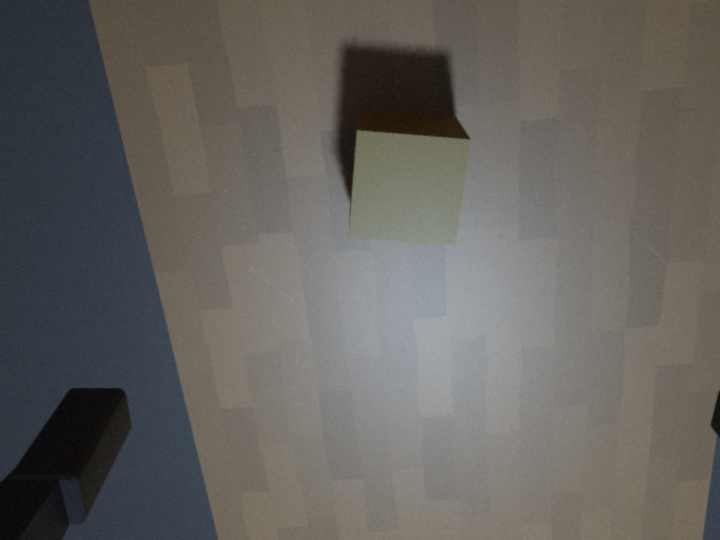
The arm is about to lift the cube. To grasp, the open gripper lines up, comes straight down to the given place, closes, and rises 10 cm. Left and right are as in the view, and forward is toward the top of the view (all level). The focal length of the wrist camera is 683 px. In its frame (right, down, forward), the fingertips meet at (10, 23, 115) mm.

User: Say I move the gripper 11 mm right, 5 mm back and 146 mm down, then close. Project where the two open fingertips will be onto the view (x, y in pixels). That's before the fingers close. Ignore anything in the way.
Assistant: (284, 184) and (551, 183)

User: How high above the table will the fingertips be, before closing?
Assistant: 29 mm

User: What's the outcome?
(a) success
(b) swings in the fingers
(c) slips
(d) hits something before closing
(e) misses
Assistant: a

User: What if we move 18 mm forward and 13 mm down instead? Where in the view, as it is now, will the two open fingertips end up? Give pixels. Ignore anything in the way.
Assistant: (138, 279) and (699, 276)

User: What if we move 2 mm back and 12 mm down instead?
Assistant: (151, 379) and (679, 377)

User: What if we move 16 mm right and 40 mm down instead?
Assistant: (259, 303) and (702, 301)

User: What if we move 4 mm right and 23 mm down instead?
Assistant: (186, 340) and (678, 338)
